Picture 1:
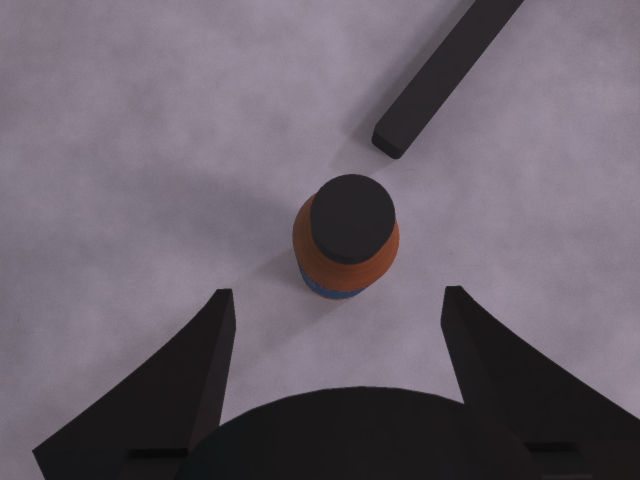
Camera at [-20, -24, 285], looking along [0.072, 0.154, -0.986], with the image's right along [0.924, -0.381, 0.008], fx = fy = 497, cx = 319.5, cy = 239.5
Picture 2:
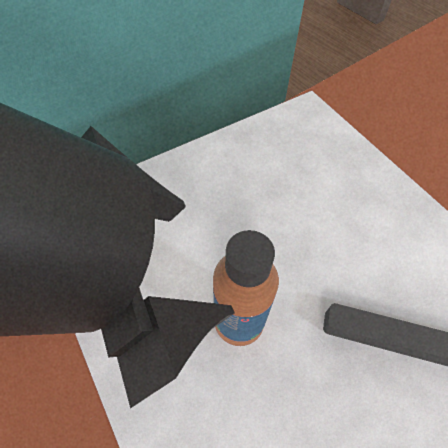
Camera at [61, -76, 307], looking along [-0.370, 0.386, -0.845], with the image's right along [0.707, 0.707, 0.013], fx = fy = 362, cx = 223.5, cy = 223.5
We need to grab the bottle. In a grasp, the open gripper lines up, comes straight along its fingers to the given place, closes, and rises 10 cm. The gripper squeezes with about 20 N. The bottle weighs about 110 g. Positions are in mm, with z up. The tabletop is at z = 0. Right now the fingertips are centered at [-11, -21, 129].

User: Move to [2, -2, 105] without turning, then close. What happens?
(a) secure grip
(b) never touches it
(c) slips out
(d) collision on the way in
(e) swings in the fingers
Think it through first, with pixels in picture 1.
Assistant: Open fingertips: [257, 247] and [434, 245]
Their height above the table: 105 mm
Way in: clear.
The fingers overlap it by 20 mm from their tips.
Width at the pads: 27 mm
Once gripped, the pads press on it about 5° from head-on.
Weight: about 110 g
Center of mass: [341, 248]
The pads can hold that.
Answer: a

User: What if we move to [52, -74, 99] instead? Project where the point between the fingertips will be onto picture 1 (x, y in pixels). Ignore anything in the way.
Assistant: [551, 379]

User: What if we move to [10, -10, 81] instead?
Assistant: [368, 265]
